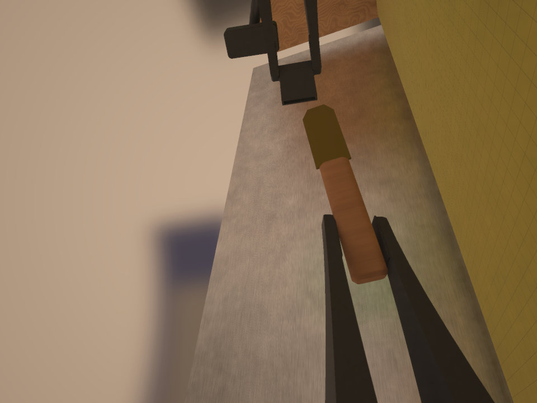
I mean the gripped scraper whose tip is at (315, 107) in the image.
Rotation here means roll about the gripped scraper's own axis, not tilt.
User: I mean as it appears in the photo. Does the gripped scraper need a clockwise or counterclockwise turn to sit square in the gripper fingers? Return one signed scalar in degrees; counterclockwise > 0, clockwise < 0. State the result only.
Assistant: -19

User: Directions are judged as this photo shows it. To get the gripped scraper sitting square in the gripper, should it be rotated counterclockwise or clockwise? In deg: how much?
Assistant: 19° clockwise
